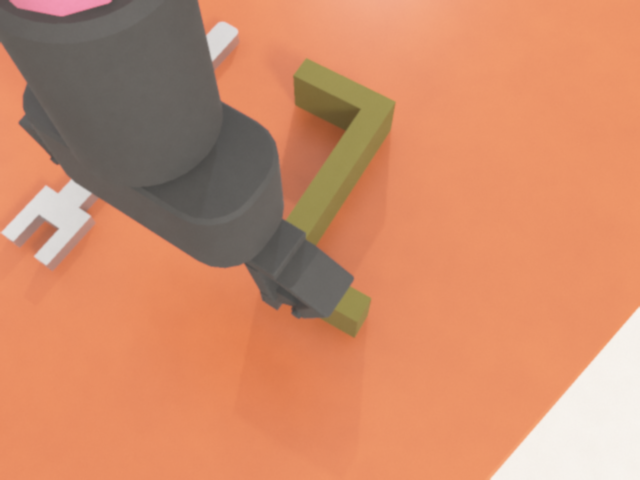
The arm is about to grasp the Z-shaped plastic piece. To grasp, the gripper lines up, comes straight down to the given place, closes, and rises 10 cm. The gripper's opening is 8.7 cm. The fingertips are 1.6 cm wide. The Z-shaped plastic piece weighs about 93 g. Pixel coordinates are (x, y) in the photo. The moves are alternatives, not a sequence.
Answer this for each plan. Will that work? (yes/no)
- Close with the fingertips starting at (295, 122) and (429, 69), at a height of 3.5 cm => no
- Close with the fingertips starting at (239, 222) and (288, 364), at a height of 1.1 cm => no
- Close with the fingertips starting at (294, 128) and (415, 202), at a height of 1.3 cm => yes
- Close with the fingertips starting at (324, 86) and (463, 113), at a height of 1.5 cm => no
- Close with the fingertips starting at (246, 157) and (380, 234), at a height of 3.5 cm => no
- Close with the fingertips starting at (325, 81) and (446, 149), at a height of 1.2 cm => no
